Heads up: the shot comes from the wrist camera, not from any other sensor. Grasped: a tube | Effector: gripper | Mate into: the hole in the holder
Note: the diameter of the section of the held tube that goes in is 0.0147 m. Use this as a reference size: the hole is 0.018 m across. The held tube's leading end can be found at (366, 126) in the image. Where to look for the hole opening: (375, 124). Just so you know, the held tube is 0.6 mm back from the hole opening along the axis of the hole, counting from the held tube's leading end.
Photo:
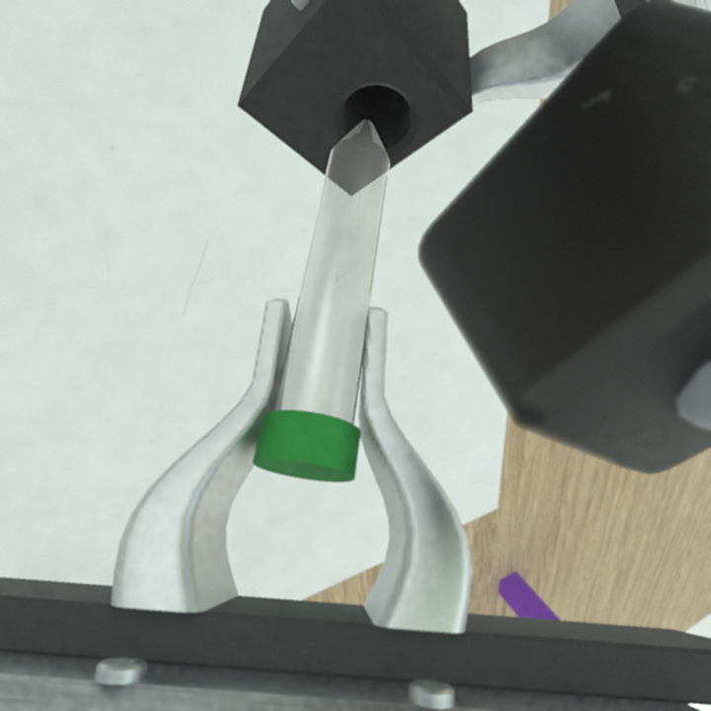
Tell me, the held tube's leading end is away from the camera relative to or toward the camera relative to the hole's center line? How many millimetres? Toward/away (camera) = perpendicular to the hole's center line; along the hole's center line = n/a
0.4 mm away
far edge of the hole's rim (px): (373, 153)
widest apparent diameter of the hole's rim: 71 px
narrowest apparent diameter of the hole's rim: 64 px
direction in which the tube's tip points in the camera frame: [0.13, -0.90, 0.41]
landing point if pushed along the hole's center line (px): (366, 124)
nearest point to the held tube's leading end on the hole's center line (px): (375, 126)
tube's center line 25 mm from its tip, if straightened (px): (359, 202)
